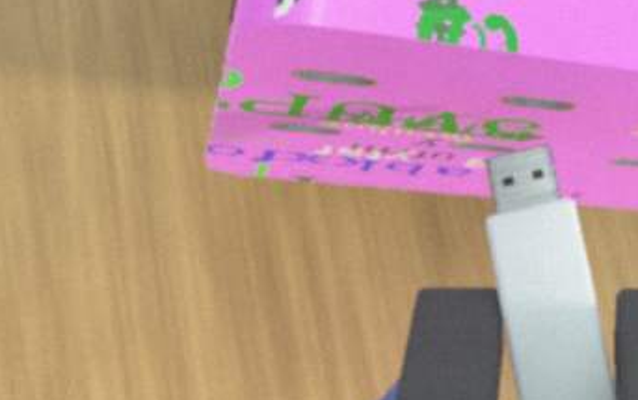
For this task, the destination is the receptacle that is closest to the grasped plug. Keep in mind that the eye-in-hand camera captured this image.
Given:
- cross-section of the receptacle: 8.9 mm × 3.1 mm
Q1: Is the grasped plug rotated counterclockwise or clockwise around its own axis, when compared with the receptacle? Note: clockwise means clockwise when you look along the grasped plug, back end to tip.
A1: counterclockwise
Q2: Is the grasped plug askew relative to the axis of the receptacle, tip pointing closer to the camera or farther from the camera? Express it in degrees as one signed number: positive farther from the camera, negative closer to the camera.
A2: -5
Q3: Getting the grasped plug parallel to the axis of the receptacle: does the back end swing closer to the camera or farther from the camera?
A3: closer
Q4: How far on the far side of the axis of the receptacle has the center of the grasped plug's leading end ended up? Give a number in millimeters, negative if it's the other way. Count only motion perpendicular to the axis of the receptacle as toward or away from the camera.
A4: -0.6
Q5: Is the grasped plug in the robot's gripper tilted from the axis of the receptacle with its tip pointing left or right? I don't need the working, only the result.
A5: left
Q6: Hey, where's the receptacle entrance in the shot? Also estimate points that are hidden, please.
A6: (538, 103)
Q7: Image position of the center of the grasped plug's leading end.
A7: (517, 152)
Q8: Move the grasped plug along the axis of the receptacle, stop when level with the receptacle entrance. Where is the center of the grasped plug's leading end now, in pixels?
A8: (520, 101)
